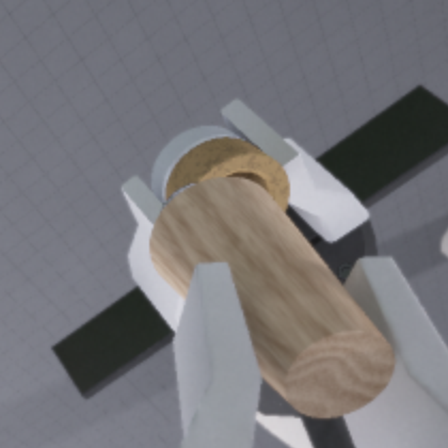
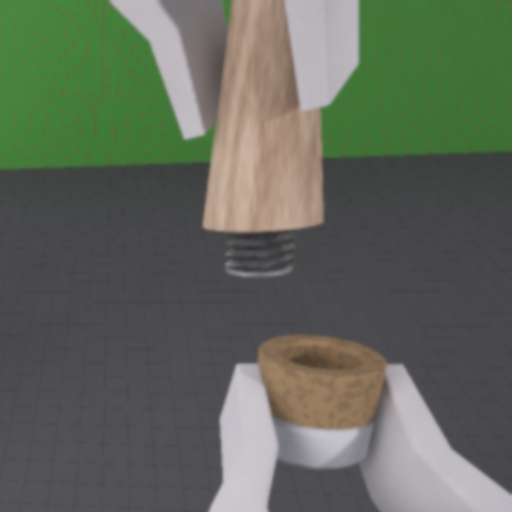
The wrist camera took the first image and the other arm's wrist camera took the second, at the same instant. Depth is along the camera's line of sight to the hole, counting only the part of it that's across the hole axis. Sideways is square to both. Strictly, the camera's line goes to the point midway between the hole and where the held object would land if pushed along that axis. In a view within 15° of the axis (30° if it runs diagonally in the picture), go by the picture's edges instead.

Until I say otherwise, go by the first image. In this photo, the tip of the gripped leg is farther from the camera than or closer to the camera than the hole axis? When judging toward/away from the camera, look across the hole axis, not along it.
closer
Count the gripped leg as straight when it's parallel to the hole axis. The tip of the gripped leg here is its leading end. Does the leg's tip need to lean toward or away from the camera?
It needs to lean toward the camera.
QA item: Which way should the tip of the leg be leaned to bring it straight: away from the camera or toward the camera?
The tip should be leaned 3° toward the camera.
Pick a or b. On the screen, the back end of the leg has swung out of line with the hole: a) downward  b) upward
a
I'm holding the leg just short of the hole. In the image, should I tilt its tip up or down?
Down
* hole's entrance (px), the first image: (238, 204)
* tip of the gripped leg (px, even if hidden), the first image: (193, 214)
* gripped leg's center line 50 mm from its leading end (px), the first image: (306, 339)
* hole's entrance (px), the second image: (320, 353)
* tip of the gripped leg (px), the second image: (258, 271)
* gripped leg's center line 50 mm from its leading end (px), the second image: (270, 40)
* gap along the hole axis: 16 mm
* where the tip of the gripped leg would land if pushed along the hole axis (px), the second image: (251, 330)
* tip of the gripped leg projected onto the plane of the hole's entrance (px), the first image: (165, 188)
